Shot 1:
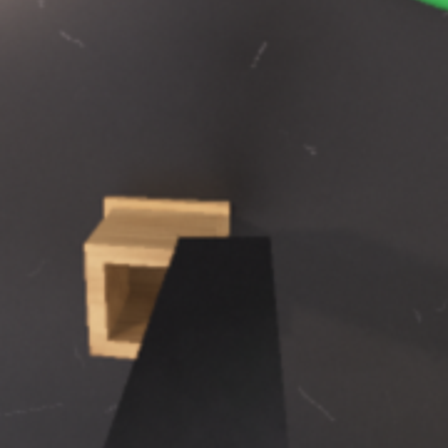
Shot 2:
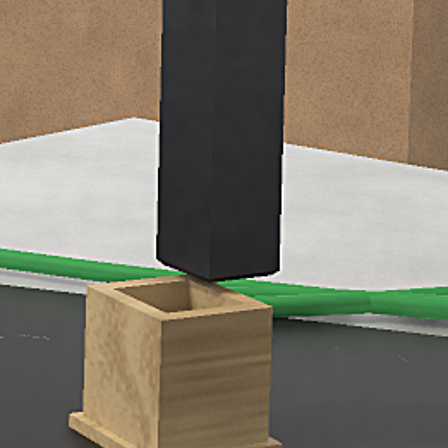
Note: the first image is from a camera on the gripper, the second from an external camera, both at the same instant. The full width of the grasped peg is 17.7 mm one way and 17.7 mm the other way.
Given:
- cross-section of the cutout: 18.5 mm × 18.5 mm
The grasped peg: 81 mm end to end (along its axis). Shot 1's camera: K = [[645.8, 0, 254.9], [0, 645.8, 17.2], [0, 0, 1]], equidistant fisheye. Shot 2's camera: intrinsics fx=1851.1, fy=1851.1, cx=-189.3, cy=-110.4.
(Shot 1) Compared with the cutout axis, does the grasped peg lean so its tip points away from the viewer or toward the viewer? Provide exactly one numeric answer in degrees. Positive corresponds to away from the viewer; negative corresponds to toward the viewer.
1

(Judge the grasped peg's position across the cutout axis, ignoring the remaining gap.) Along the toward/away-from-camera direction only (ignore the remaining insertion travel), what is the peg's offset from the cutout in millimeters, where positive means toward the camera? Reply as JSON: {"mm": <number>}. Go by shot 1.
{"mm": 11.6}

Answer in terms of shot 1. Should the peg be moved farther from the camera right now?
Yes

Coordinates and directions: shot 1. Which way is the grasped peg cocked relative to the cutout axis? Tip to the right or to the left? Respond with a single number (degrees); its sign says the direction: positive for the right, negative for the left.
0

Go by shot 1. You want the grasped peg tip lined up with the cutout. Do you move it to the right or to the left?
left

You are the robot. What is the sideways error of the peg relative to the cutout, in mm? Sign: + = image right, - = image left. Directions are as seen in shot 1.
+13.3 mm

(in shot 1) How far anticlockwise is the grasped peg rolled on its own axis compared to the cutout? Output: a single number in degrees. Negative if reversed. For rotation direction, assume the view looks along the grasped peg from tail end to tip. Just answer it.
1
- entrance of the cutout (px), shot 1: (149,306)
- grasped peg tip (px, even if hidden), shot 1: (225,276)
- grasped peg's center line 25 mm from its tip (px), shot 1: (218,332)
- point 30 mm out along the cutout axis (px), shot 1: (121,380)
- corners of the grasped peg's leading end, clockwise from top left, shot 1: (185,239), (264,240), (264,310), (187,310)
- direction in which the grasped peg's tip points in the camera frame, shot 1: [0.00, 0.02, 1.00]
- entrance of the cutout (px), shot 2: (178,296)
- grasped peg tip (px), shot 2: (216,270)
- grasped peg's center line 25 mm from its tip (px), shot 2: (220,150)
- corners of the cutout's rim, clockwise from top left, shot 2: (112,288), (188,279), (244,303), (166,313)
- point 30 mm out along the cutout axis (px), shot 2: (182,146)
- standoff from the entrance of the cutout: 1.6 mm
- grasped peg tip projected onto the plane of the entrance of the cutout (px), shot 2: (216,278)
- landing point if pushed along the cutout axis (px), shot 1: (225,273)

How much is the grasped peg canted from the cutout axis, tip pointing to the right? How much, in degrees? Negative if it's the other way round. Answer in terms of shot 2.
0
